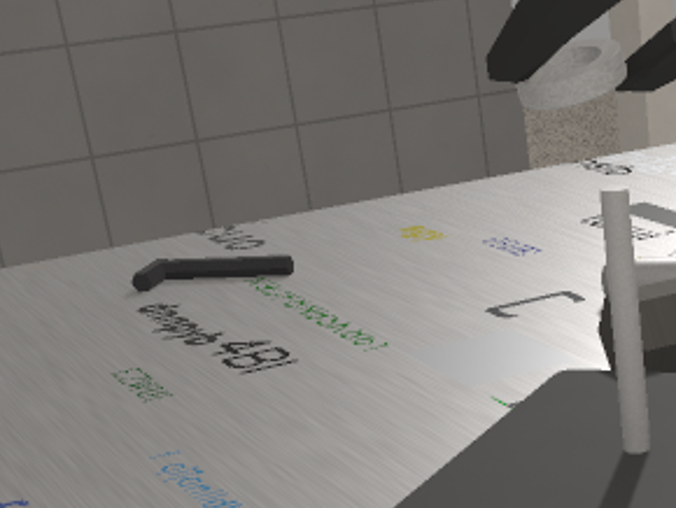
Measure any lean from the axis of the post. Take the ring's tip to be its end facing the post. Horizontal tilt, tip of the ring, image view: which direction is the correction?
Left
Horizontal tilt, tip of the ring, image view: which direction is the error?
Right
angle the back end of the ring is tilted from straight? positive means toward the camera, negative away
+10°
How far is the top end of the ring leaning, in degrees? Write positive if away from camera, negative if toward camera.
-10°
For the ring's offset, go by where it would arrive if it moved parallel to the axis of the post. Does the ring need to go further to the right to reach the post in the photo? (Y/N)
Y
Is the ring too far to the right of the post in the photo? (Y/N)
N
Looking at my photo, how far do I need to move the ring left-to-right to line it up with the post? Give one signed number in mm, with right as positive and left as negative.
+6.2 mm
